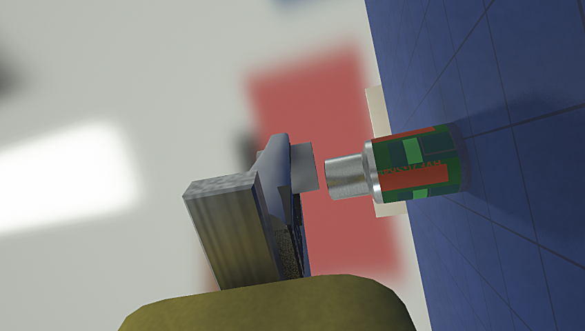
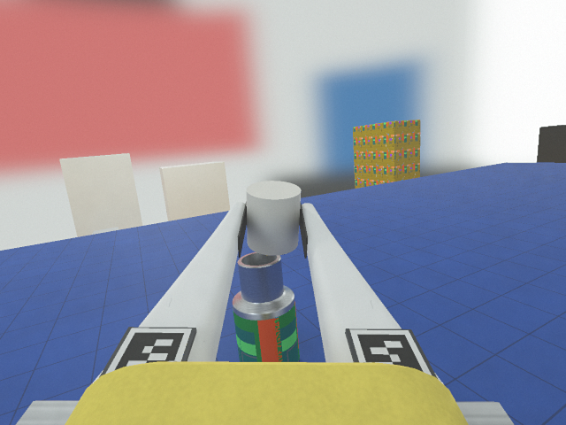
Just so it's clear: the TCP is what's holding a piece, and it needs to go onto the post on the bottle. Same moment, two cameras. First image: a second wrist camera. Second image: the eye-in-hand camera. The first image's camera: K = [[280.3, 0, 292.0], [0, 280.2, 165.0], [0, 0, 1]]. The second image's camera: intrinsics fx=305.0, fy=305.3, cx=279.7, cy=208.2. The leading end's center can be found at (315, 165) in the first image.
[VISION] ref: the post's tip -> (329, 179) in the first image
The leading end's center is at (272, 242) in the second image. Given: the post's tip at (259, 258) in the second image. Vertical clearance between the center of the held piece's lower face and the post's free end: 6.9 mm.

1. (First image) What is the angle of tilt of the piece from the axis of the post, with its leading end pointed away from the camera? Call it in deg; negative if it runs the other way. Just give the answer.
13.3

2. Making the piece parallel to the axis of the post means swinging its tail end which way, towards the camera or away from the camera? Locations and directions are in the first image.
Away
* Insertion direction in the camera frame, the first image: [0.94, -0.19, -0.29]
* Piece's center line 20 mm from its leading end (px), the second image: (273, 209)
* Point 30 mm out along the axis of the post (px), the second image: (253, 204)
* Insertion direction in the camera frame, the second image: [0.09, 0.98, 0.20]
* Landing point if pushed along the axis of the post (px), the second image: (273, 254)
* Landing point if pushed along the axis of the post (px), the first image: (326, 163)
